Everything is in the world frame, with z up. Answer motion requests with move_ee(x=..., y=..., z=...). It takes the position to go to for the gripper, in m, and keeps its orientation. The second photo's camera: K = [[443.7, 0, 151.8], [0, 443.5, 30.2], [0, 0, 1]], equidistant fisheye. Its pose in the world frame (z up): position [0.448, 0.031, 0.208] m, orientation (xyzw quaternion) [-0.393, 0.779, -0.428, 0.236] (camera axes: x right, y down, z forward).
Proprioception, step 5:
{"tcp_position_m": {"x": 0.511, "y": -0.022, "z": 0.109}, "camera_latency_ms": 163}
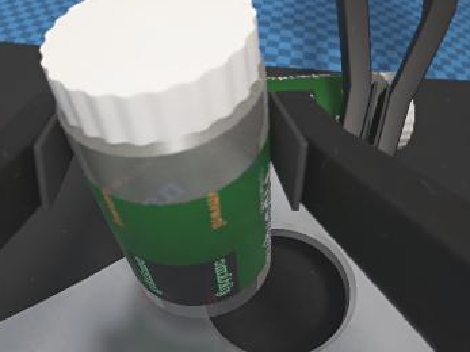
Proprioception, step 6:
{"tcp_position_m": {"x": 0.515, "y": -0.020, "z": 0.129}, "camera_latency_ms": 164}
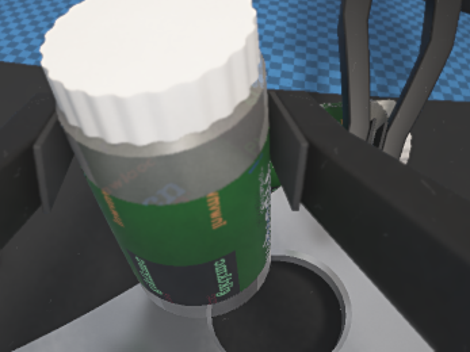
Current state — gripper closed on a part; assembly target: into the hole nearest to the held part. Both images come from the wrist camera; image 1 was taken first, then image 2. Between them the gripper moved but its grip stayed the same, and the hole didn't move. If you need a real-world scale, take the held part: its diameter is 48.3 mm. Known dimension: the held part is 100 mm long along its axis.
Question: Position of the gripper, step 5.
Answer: {"x": 0.511, "y": -0.022, "z": 0.109}

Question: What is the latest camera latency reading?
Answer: 164 ms
